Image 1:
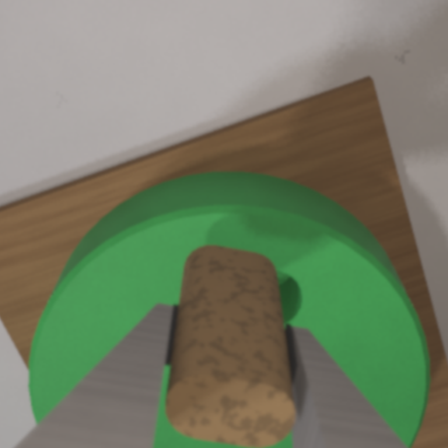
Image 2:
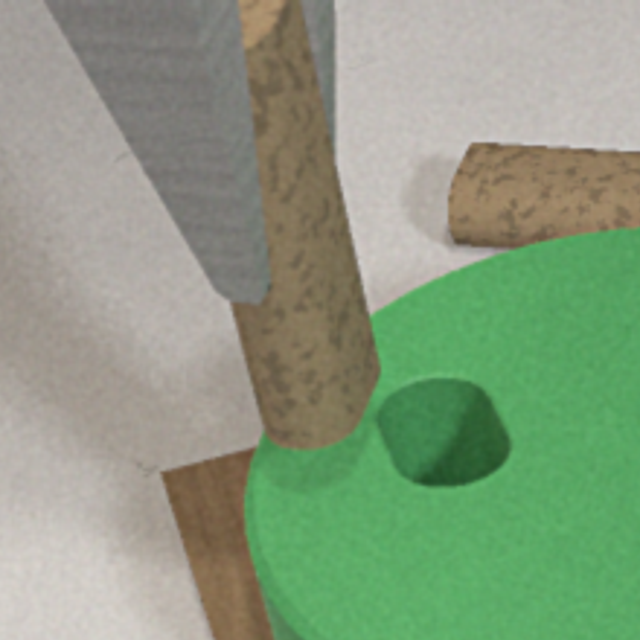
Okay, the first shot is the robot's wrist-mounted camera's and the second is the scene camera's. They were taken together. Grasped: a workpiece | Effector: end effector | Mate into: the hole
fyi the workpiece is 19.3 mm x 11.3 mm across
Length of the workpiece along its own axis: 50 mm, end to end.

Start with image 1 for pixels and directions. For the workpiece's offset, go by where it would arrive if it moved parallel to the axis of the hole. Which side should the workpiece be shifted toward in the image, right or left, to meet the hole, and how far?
Right, 4.7 mm
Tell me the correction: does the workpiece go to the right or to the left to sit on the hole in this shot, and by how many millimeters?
To the right, 4.7 millimeters
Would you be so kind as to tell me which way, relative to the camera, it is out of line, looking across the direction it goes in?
Toward the camera
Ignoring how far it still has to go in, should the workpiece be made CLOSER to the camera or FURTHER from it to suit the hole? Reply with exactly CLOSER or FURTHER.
FURTHER
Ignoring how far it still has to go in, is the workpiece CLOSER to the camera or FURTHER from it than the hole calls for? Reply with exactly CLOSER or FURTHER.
CLOSER
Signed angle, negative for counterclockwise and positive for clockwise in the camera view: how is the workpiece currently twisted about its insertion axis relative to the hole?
30.4°
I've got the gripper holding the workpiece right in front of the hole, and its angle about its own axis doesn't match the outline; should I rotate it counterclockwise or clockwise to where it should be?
Rotate it 30.4° counterclockwise.
